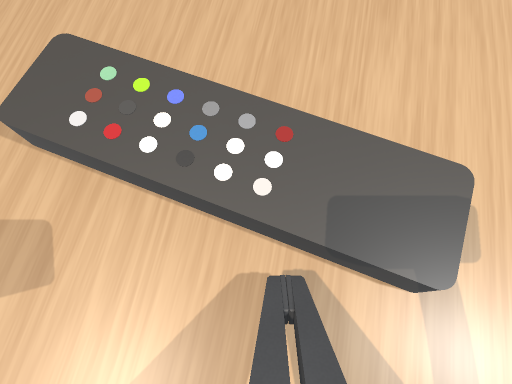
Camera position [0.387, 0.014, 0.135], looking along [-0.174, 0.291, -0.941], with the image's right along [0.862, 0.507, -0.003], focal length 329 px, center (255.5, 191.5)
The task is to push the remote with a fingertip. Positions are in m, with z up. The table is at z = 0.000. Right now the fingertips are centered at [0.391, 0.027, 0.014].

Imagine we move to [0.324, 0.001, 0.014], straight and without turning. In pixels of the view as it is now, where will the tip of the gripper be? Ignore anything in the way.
[92, 249]

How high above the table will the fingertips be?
0.014 m

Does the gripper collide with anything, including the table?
No.
